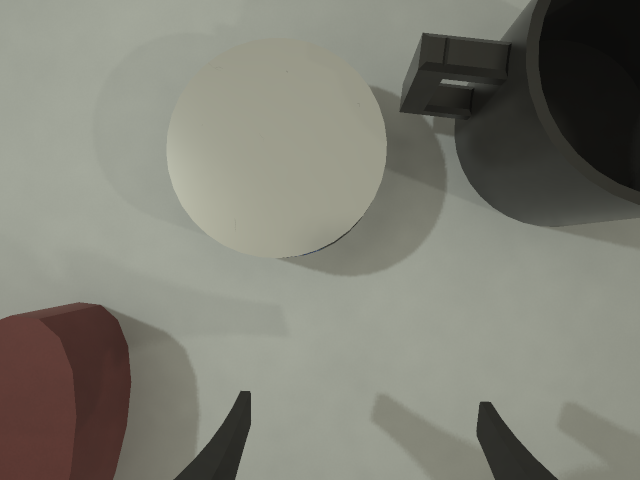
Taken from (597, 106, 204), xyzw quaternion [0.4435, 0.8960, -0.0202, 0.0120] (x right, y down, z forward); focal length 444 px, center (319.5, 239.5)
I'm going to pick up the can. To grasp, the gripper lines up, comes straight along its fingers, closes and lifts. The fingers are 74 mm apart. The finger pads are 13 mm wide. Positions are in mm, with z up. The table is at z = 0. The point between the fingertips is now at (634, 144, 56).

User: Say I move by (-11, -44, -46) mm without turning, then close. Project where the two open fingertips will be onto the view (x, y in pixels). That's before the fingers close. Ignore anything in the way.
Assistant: (207, 286) and (377, 292)

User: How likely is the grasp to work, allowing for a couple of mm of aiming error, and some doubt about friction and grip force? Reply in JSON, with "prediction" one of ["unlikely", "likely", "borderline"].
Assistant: {"prediction": "unlikely"}

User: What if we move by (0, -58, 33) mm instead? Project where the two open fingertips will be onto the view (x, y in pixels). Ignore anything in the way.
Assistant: (50, 311) and (333, 322)

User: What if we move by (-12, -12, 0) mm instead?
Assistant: (244, 355) and (470, 365)

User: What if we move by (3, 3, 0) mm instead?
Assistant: (252, 420) and (479, 431)

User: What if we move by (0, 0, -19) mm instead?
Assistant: (261, 388) and (461, 397)
